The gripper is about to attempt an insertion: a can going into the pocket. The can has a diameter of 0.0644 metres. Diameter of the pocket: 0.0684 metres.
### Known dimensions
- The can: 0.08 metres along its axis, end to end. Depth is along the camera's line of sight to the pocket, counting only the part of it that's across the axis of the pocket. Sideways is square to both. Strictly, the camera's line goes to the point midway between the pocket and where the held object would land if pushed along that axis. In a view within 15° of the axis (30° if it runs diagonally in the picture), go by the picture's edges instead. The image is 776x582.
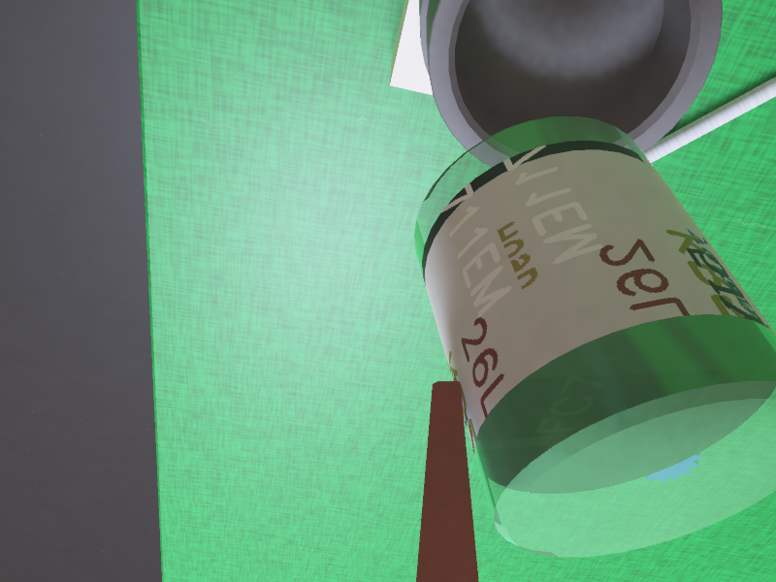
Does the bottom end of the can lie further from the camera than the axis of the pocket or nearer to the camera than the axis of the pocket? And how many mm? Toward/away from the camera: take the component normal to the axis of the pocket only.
further, 18.9 mm

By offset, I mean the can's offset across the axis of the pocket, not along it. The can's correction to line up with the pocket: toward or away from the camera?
Toward

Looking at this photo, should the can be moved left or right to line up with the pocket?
It should be moved right.

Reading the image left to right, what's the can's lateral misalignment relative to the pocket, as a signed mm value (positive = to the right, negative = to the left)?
-26.2 mm

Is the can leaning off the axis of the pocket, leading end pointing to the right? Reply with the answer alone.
no

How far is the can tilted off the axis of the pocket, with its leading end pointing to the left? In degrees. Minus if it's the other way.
6

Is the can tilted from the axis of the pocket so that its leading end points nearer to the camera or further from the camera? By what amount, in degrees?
nearer, 13°

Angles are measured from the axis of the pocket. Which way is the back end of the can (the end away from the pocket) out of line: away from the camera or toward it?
Away from the camera

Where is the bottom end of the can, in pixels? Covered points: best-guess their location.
(529, 216)

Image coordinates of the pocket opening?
(571, 55)

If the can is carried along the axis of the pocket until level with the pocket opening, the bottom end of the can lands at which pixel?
(510, 144)

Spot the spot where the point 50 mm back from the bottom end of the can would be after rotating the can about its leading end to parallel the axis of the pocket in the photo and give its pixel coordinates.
(563, 343)
